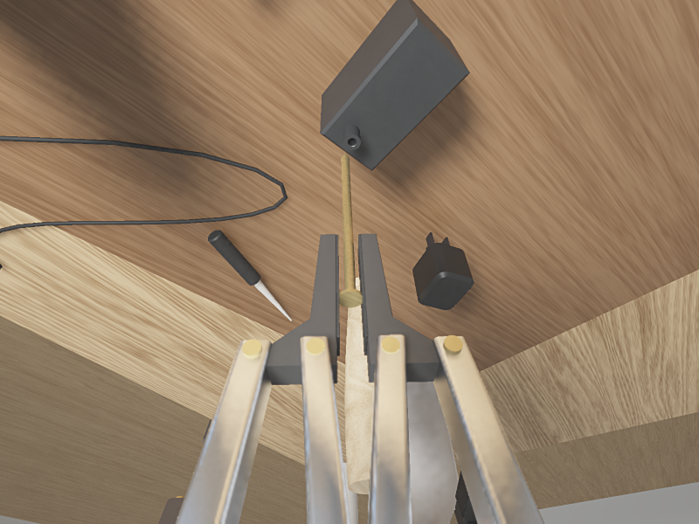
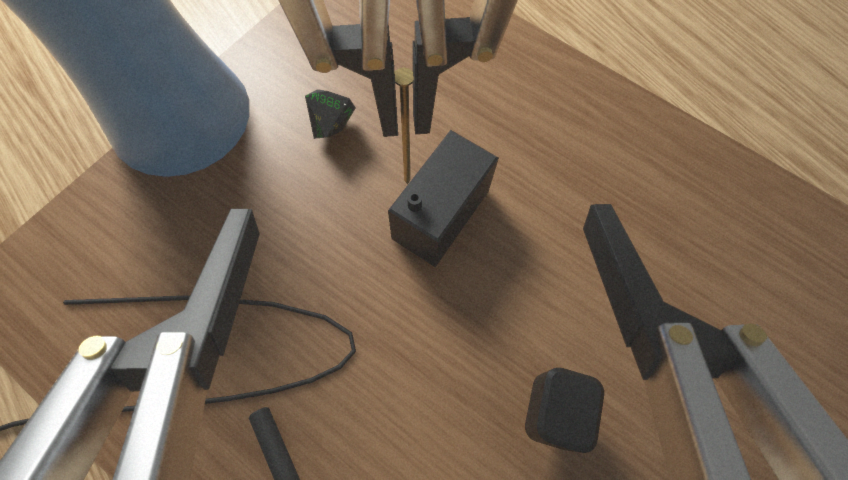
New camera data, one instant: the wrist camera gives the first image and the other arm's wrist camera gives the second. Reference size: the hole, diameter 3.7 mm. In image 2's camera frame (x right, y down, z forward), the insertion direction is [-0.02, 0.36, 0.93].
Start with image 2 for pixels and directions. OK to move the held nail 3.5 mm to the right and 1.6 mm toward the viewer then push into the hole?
Yes. It's already straight, so go ahead.
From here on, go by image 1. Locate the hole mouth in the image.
(352, 142)
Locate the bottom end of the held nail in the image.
(345, 153)
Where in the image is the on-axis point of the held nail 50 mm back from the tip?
(348, 232)
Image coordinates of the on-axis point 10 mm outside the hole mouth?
(352, 154)
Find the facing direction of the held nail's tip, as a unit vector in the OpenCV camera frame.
[-0.03, -0.71, 0.71]
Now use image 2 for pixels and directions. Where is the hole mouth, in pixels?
(414, 197)
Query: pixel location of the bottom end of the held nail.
(407, 183)
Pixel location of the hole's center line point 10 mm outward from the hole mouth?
(414, 188)
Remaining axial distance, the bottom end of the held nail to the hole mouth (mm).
12.1 mm
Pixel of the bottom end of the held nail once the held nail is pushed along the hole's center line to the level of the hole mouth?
(407, 194)
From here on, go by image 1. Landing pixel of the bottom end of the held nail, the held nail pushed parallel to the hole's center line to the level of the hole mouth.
(344, 138)
